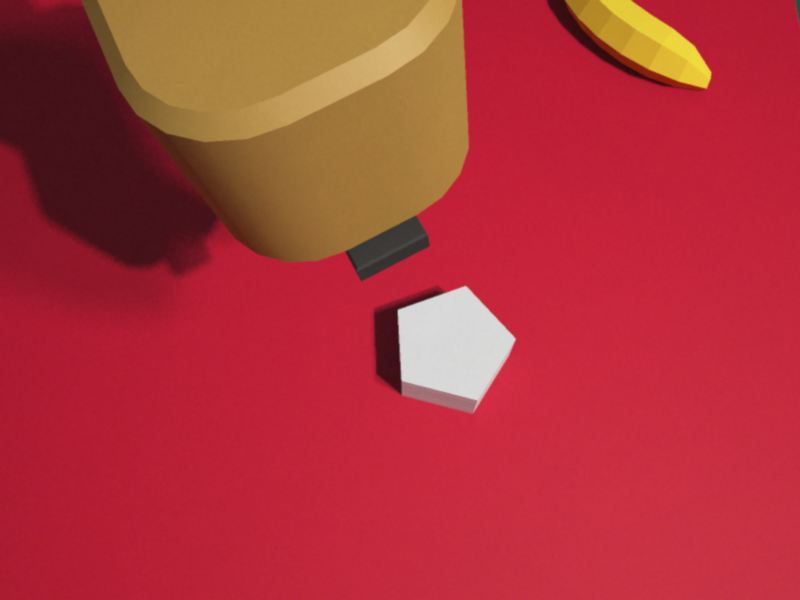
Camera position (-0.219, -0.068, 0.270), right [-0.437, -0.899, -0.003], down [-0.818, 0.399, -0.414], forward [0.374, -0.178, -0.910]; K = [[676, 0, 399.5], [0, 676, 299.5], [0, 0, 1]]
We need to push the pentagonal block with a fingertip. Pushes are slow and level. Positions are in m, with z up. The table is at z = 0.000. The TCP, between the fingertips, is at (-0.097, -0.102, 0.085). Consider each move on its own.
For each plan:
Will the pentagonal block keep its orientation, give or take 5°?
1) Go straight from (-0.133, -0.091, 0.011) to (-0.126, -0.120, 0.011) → No
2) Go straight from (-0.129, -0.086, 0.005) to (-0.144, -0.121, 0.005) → No
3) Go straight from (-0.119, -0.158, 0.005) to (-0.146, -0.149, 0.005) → No
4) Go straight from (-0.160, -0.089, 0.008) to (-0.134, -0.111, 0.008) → No
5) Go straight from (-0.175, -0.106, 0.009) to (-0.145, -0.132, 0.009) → No
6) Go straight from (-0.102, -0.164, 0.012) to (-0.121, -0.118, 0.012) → No
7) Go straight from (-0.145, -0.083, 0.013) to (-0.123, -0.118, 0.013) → No
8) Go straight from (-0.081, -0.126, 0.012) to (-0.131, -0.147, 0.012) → No
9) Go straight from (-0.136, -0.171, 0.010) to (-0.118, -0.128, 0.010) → No
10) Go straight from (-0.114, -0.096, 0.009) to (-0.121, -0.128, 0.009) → No
